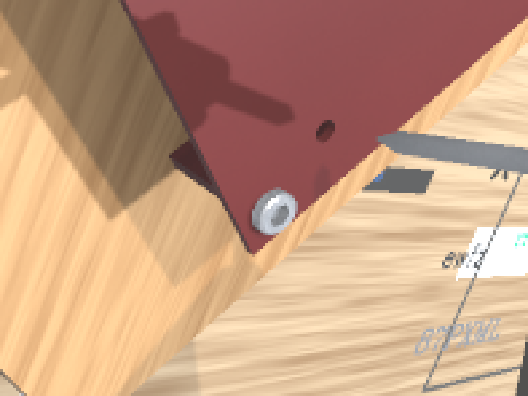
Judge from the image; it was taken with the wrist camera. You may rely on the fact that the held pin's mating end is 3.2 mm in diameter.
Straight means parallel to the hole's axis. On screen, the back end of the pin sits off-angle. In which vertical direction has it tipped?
Up
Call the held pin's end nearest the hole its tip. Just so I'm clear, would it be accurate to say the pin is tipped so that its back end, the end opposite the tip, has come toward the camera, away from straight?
Yes
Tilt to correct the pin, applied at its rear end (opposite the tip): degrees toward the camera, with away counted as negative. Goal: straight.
-16°
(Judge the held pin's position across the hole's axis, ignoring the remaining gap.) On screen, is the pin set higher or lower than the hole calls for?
higher
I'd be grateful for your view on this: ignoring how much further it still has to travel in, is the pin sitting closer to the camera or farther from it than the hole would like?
closer
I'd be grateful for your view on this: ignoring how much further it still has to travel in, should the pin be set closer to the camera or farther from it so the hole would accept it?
farther
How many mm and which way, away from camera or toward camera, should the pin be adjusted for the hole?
4.3 mm away from the camera.
